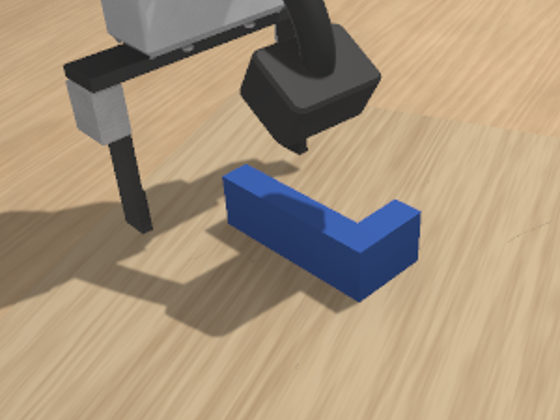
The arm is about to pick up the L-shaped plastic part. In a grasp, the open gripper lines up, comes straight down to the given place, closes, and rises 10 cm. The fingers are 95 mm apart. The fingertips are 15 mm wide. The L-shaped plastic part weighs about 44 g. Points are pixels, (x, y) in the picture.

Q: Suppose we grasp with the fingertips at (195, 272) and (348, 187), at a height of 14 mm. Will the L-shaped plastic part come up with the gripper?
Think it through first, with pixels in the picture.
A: Way in: clear.
The fingers overlap it by 14 mm from their tips.
Width at the pads: 16 mm
Once gripped, the pads press on it head-on.
Weight: about 44 g
Center of mass: (319, 232), 18 mm horizontally from the middle of where it's gripped
The pads can hold that.
Answer: Yes
